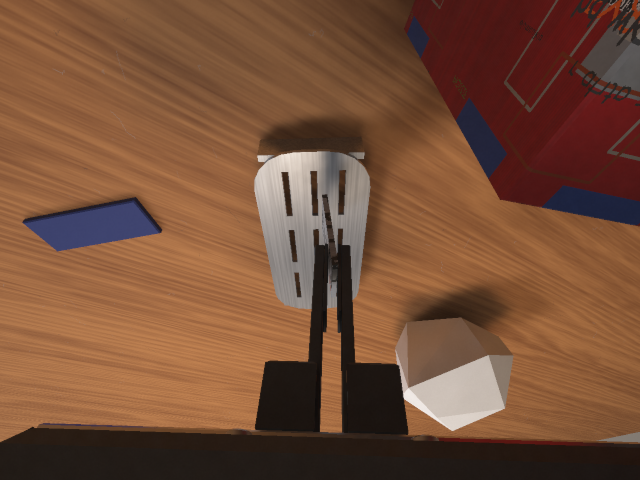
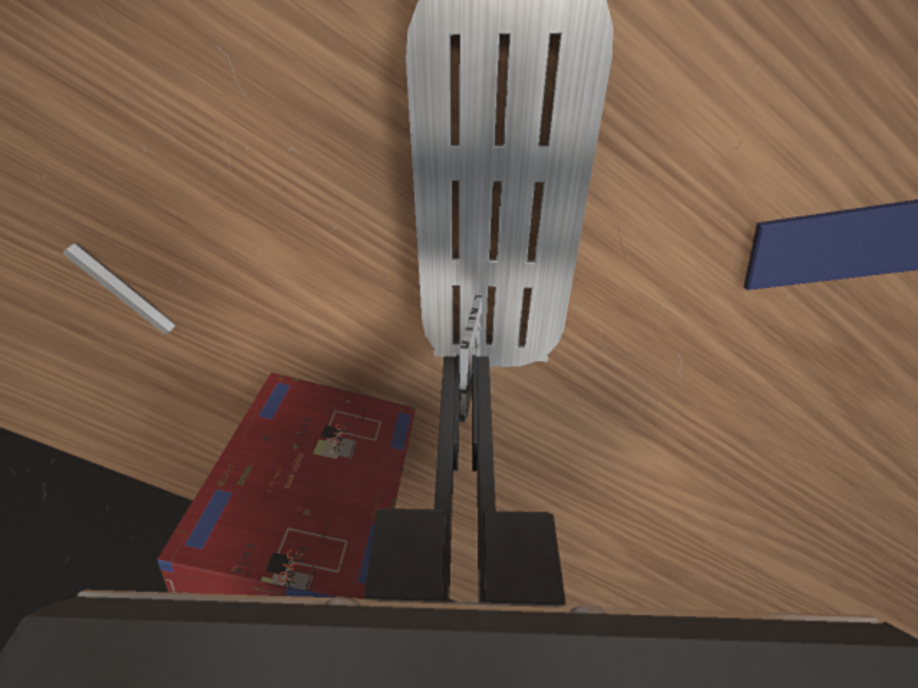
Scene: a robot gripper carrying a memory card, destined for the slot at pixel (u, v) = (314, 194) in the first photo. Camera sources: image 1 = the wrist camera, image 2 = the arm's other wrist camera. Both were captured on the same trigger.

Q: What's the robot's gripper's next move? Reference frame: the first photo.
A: Tilt the memory card's tail end 4° to the left and 7° toward the viewer, pivoting on its leading end. Shift the memory card 3.8 mm to the left and 2.3 mm toward the viewer. Then slide it straight in.
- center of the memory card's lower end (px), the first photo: (324, 213)
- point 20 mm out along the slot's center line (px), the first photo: (315, 228)
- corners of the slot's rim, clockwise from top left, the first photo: (310, 171), (316, 171), (318, 215), (312, 215)
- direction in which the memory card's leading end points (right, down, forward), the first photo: [-0.10, -0.81, 0.58]
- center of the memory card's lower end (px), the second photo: (477, 328)
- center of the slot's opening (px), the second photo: (490, 318)
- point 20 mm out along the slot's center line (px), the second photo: (488, 355)
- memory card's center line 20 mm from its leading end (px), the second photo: (469, 362)
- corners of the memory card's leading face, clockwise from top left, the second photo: (475, 294), (482, 294), (479, 360), (473, 359)
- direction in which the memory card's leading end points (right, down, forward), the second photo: [0.17, -0.52, 0.84]
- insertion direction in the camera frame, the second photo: [0.09, -0.62, 0.78]
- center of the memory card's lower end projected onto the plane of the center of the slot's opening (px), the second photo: (478, 312)
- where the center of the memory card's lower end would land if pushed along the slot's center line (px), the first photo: (323, 198)
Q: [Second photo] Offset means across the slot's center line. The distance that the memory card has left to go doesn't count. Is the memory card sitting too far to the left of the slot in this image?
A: Yes
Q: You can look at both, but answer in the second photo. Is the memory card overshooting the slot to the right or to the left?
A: left
